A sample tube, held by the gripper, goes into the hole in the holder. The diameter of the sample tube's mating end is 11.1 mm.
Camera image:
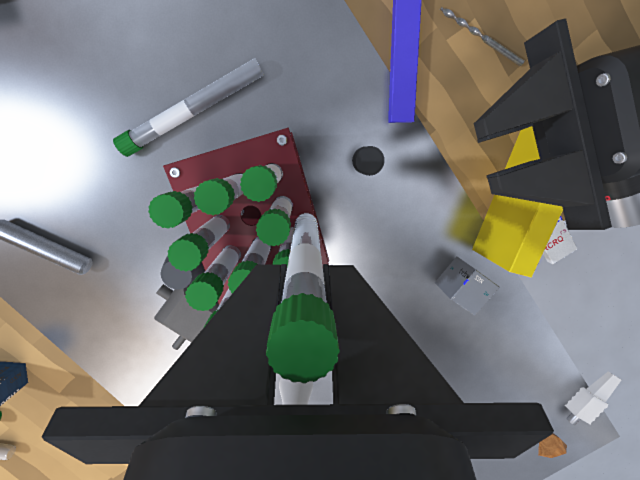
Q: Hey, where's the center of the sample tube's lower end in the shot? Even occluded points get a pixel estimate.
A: (306, 224)
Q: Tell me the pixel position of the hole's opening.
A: (250, 215)
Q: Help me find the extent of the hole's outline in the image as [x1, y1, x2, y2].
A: [240, 205, 261, 225]
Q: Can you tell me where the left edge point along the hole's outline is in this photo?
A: (240, 215)
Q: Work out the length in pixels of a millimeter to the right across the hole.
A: 1.7
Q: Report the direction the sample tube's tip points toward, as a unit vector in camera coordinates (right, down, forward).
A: [-0.02, -0.28, 0.96]
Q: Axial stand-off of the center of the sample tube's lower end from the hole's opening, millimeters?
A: Can't tell exactly when looking along the axis: roughly 15 to 35 mm. A side view would help.
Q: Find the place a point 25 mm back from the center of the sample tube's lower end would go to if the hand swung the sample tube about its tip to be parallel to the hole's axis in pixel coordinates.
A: (306, 236)
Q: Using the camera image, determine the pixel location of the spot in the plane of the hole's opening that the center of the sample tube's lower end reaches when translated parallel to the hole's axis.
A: (306, 212)
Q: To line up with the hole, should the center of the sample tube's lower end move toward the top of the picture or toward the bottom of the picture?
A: down
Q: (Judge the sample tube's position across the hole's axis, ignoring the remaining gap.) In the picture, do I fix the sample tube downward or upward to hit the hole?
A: Fix it downward in the picture.
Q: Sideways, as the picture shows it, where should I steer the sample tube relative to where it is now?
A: Further left
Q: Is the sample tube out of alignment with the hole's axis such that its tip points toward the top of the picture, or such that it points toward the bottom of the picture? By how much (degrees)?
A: 1° up
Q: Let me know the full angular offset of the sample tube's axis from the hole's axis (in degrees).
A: 1
